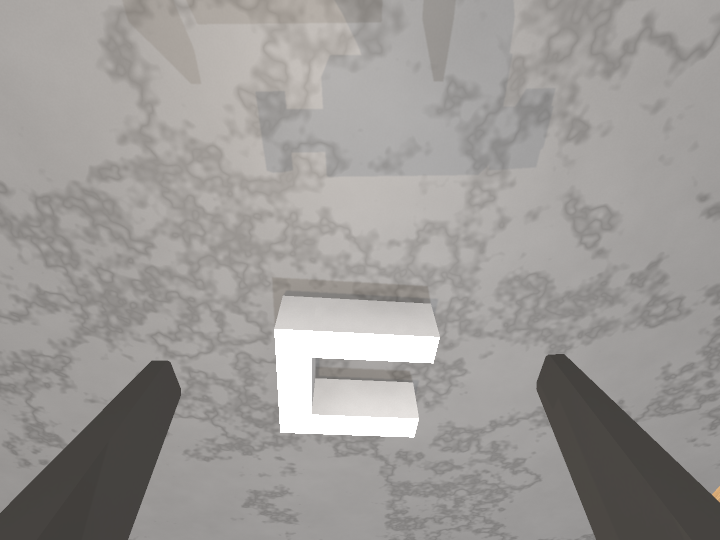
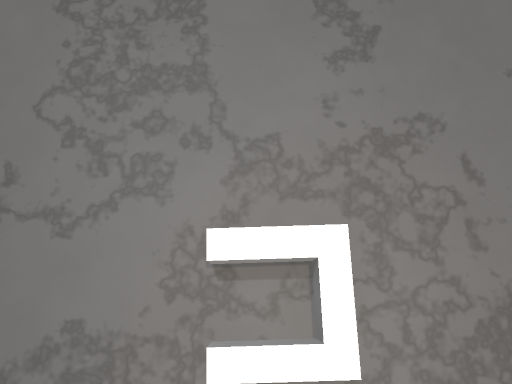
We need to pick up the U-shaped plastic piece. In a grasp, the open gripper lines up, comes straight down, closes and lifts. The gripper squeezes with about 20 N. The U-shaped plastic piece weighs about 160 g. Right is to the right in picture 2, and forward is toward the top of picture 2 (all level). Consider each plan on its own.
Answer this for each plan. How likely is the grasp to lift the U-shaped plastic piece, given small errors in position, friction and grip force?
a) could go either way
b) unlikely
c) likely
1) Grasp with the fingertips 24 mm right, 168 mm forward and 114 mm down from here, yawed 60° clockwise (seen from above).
b
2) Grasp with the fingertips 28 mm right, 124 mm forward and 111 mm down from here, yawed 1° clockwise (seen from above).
c
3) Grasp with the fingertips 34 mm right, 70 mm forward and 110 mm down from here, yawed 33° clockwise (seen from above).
b
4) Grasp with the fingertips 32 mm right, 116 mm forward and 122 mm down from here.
c
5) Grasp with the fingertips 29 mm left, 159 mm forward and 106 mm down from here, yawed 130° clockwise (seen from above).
c
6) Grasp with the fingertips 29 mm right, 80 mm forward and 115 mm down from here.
b
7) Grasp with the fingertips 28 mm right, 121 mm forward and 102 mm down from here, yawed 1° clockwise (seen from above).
c
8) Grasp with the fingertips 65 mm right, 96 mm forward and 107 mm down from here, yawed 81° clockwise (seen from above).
b
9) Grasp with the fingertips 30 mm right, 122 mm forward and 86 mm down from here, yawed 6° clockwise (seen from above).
b
